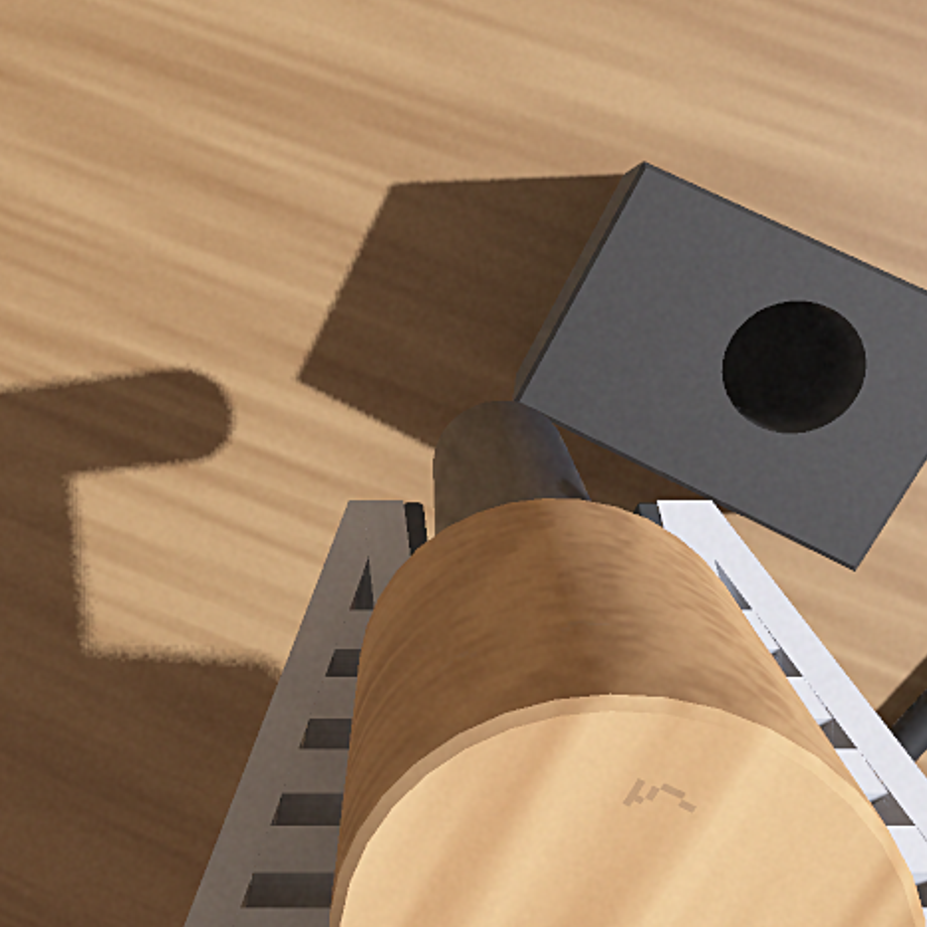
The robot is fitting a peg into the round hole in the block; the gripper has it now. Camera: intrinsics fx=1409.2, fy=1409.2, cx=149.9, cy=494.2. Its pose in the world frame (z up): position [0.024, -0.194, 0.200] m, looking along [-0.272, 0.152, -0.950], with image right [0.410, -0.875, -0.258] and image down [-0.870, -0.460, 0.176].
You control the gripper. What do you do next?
Tilt the peg's rear end 4 deg to the left and 4 deg toward the top of the picture, pivoting on its leading end. Shift the peg 30.0 mm to the right and 9.4 mm toward the top of the picture. Then push it straight in.

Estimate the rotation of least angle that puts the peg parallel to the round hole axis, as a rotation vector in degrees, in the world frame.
[-6, 2, 0]

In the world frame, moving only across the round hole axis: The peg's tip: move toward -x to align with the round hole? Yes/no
No

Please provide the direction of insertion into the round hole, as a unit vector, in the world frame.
[0.00, 0.00, -1.00]

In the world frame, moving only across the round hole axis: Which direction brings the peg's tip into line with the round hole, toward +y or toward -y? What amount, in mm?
23.2 mm -y
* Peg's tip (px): (499, 465)
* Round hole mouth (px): (793, 367)
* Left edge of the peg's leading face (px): (432, 463)
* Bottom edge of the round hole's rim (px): (787, 433)
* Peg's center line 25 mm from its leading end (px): (514, 529)
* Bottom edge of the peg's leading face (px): (496, 528)
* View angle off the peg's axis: 13 deg
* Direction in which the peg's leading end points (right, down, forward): [0.18, -0.25, 0.95]

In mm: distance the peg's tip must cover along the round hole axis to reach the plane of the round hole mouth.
Hard to tell when looking along the axis: about 4 to 22 mm. A side view would settle it.
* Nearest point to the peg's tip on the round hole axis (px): (822, 382)
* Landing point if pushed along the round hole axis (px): (502, 443)
